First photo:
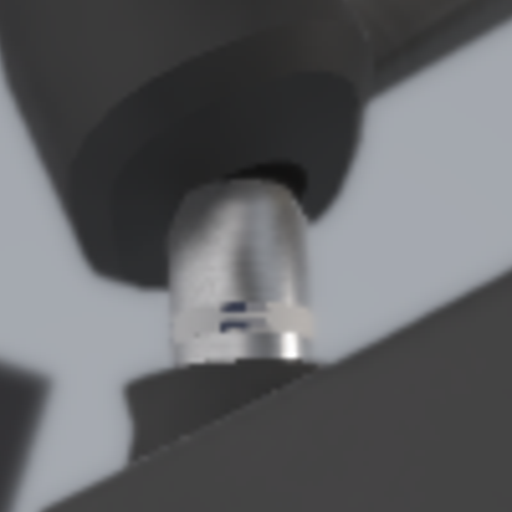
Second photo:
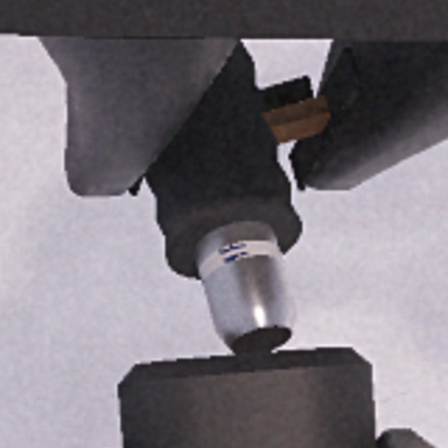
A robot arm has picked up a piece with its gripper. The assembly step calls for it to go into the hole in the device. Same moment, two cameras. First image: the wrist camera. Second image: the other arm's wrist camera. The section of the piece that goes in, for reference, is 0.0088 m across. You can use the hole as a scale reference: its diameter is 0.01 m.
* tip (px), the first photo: (237, 198)
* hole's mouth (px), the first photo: (237, 210)
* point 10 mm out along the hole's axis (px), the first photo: (300, 342)
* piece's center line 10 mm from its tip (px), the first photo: (242, 359)
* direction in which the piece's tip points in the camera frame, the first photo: [-0.03, -1.00, 0.05]
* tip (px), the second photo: (261, 340)
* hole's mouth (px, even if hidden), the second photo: (217, 358)
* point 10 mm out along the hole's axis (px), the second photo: (209, 261)
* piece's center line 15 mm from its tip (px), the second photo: (227, 216)
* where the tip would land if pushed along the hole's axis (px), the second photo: (262, 355)
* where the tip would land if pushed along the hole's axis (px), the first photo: (227, 178)

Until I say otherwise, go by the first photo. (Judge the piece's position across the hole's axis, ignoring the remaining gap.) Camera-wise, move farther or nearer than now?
Farther

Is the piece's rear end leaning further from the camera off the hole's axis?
yes

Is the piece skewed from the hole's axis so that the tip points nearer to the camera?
yes
